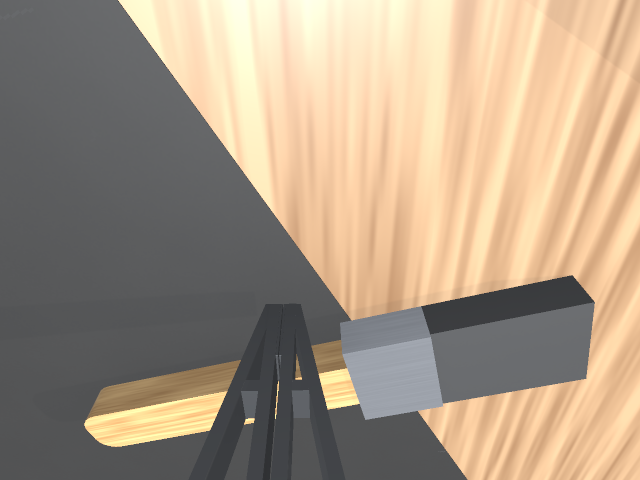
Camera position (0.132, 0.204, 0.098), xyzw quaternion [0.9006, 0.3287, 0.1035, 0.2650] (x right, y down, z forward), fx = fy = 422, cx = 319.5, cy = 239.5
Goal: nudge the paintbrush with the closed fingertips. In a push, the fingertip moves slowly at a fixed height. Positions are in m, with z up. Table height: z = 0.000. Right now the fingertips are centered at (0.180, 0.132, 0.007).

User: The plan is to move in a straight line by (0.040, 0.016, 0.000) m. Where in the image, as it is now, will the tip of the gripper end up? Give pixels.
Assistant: (416, 348)

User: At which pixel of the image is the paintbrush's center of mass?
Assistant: (350, 372)

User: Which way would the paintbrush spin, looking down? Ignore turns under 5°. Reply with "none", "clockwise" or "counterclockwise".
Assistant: clockwise

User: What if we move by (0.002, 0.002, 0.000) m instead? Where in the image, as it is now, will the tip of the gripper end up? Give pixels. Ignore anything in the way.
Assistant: (293, 315)

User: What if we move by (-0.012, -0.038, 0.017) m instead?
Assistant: (165, 415)

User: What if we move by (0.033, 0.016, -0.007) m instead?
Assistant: (397, 322)

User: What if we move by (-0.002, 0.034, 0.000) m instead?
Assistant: (359, 238)

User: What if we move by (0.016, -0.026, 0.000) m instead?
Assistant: (274, 384)
